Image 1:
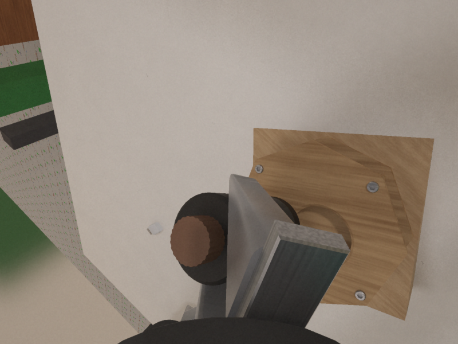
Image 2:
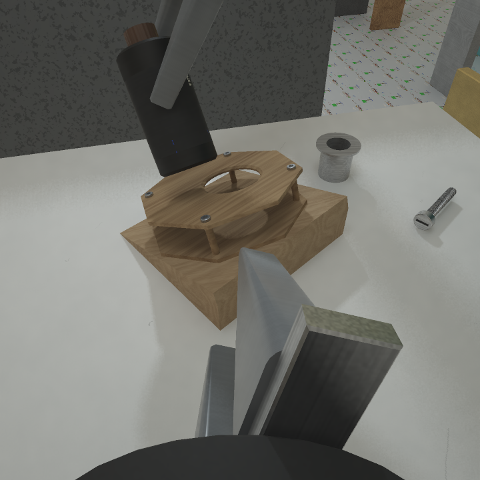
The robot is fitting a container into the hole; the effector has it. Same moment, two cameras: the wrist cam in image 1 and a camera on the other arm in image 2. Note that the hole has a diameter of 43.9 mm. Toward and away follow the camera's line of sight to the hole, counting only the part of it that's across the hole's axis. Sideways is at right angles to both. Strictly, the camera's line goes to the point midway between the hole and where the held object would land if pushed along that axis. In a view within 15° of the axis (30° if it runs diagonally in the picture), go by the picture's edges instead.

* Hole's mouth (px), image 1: [318, 236]
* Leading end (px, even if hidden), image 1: [271, 226]
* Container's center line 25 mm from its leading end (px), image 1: [256, 229]
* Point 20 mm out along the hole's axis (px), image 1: [307, 247]
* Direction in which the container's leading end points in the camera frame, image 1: [0.50, 0.10, 0.86]
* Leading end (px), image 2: [190, 167]
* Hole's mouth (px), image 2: [231, 178]
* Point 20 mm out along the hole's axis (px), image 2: [225, 153]
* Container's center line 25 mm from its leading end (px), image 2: [177, 133]
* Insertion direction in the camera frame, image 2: [0.22, 0.82, 0.52]
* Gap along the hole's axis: 19.4 mm
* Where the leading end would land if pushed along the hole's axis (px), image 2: [197, 192]
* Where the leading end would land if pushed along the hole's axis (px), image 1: [284, 217]
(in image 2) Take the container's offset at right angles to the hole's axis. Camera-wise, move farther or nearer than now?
Farther
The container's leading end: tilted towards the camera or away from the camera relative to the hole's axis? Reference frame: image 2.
Towards
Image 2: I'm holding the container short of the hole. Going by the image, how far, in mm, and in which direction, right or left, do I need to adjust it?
26.9 mm, right
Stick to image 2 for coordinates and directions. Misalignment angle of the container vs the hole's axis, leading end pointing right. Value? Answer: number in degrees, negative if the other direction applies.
4
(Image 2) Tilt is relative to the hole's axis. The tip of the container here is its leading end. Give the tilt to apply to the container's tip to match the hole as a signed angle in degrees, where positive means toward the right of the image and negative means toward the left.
-4°
